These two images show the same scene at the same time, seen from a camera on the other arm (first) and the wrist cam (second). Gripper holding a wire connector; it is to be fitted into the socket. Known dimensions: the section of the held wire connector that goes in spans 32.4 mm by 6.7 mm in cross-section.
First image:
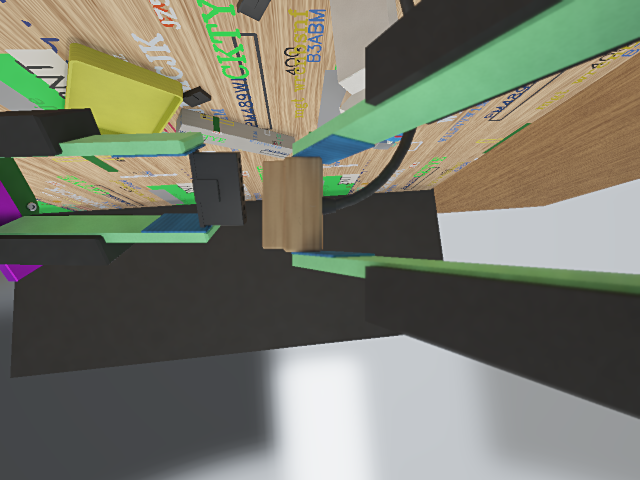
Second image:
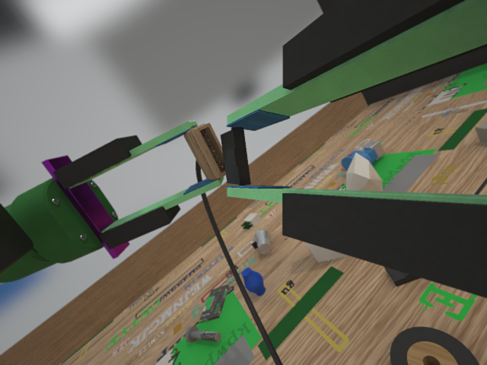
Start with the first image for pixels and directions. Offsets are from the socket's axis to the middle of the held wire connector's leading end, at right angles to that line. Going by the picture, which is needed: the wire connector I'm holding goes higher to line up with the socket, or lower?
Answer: lower
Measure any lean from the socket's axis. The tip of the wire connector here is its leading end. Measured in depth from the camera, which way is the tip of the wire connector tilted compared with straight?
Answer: Away from the camera
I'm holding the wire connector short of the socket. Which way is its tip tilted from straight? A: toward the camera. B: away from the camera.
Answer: B
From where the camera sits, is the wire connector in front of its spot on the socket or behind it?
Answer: behind
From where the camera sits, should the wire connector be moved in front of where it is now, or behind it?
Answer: in front
